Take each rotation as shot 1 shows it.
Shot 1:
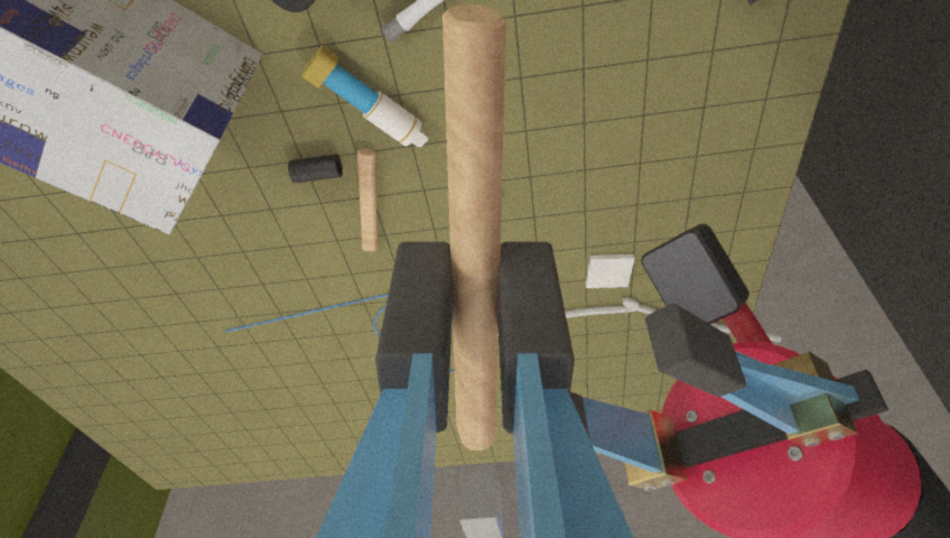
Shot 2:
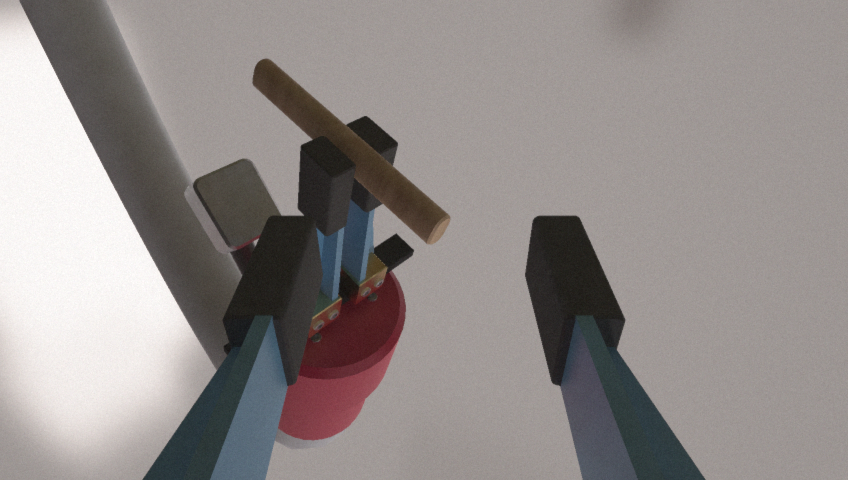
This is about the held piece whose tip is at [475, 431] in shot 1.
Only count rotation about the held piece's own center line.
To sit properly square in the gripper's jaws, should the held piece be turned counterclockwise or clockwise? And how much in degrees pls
Clockwise, 14 deg

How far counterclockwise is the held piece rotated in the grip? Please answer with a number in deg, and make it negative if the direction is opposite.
14
